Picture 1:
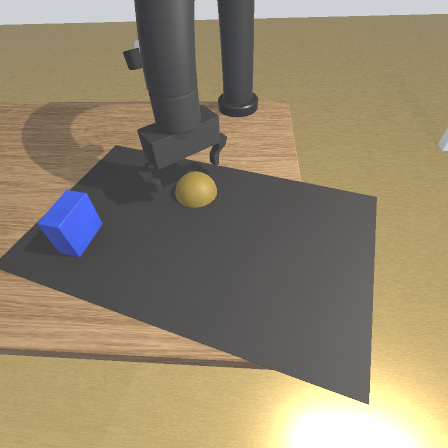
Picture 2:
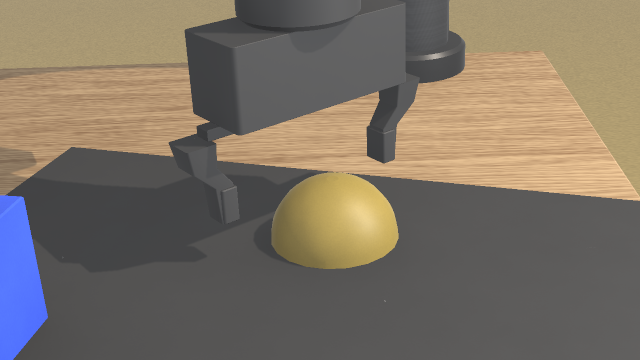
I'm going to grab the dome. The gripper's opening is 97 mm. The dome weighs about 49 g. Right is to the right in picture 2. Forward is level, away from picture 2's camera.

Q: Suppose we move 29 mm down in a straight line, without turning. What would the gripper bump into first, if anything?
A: The table
